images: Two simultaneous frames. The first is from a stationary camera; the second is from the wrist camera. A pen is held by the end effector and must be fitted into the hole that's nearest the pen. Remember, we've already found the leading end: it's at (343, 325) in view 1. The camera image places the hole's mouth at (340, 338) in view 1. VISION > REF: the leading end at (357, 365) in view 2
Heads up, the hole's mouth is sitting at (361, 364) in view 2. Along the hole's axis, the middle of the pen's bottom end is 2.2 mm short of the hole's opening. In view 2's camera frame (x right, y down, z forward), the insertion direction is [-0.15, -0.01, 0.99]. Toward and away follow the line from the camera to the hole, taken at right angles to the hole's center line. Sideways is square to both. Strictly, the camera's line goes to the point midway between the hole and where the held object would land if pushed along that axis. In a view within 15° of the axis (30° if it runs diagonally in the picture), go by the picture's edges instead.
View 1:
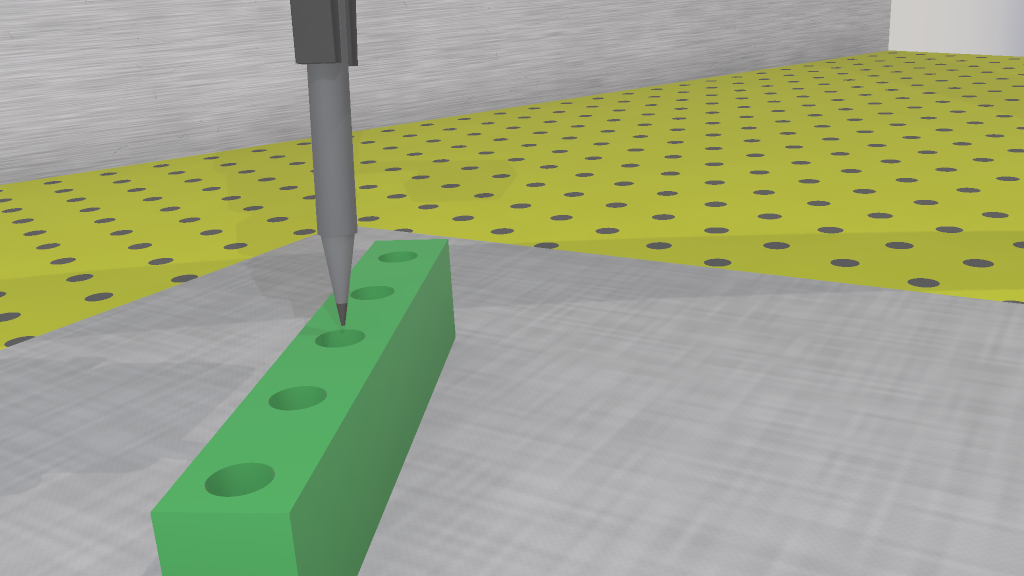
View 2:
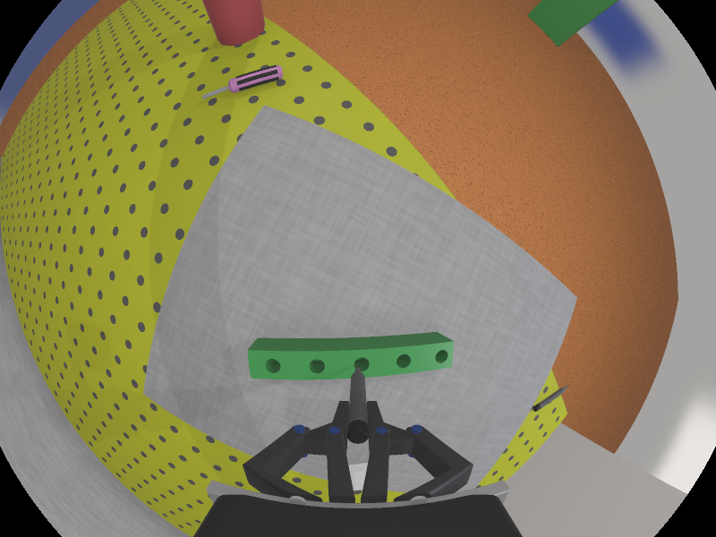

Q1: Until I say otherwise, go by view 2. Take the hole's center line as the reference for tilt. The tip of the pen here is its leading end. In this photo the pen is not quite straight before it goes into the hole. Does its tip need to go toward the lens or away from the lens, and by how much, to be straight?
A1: Toward the lens, 3°
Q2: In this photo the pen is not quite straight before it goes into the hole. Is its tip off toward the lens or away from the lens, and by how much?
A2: Away from the lens, 3°
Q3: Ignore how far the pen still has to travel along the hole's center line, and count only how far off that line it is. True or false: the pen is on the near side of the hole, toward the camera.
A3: True
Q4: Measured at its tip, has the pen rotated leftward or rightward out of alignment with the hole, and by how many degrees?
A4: Rightward, 8°
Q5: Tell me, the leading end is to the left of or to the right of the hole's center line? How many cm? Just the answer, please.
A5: 0.3 cm left
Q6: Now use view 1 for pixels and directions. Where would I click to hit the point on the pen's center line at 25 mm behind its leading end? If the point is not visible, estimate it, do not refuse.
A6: (337, 225)
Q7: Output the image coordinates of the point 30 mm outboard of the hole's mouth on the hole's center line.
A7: (326, 220)
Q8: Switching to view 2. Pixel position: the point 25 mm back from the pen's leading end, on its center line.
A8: (357, 379)
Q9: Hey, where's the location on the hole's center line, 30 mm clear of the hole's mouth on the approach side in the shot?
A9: (368, 381)
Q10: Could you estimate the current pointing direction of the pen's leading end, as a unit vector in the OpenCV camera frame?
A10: [0.00, 0.00, 1.00]
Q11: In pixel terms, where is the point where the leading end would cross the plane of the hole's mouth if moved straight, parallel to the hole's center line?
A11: (357, 364)
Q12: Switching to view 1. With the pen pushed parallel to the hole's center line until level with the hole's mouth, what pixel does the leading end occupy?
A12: (344, 333)
